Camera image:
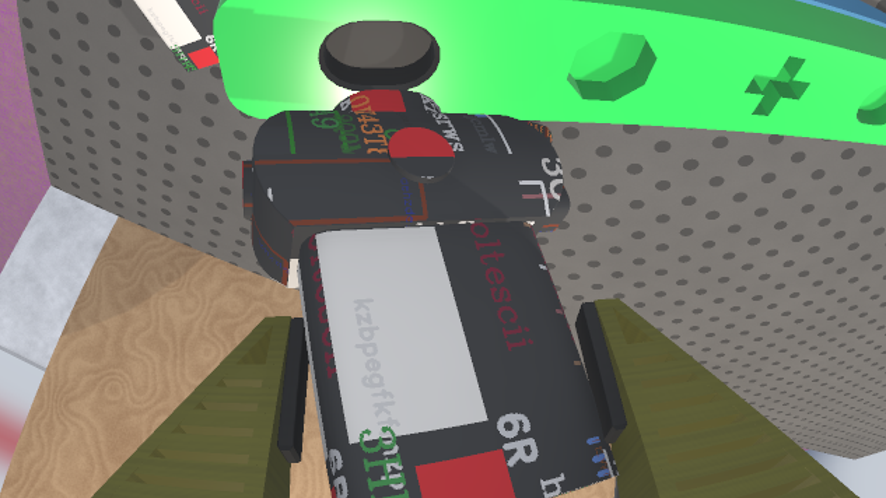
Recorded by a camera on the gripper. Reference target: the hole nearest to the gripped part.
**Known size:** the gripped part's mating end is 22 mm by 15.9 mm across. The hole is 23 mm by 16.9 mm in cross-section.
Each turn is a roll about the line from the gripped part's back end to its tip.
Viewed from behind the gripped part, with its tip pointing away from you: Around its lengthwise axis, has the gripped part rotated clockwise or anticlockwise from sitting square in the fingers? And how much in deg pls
16° clockwise
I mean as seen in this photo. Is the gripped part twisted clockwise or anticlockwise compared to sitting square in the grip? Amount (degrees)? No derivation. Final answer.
16° clockwise
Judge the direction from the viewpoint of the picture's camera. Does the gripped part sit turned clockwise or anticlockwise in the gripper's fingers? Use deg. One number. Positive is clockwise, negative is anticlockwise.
16
